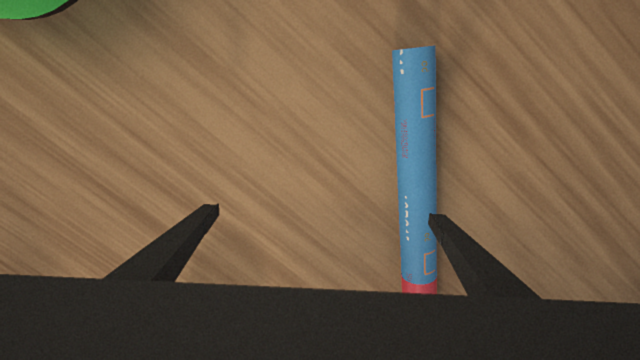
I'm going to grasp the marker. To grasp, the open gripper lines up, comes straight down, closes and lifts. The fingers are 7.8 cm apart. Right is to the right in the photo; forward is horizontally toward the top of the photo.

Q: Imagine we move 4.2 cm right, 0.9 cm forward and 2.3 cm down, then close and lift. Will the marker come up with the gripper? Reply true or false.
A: true
